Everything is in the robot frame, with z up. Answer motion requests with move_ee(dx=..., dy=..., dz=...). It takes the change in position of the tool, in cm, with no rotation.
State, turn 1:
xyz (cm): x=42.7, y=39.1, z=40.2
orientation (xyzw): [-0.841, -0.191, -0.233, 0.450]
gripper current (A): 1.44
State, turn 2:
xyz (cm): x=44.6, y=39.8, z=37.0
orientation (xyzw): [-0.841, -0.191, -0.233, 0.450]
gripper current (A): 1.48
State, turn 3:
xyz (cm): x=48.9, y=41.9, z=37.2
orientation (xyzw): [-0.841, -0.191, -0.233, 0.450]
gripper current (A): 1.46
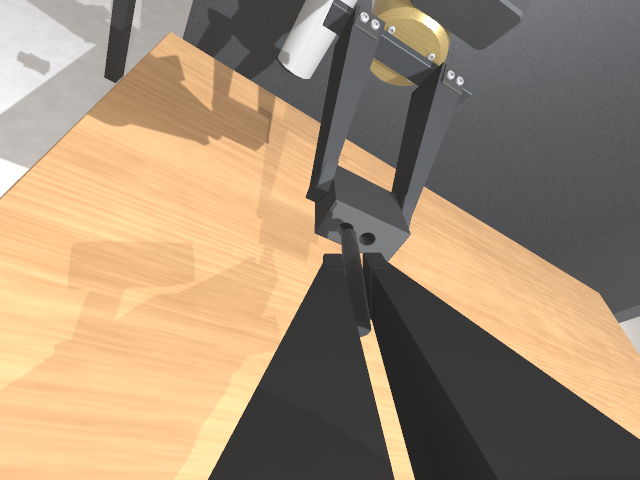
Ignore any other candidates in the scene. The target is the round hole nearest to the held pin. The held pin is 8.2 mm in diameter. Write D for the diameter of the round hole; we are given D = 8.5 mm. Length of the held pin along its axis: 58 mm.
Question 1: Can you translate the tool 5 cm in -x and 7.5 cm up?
move_ee(dx=-5.0, dy=0.0, dz=7.5)
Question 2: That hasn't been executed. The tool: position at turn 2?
x=44.6, y=39.8, z=37.0
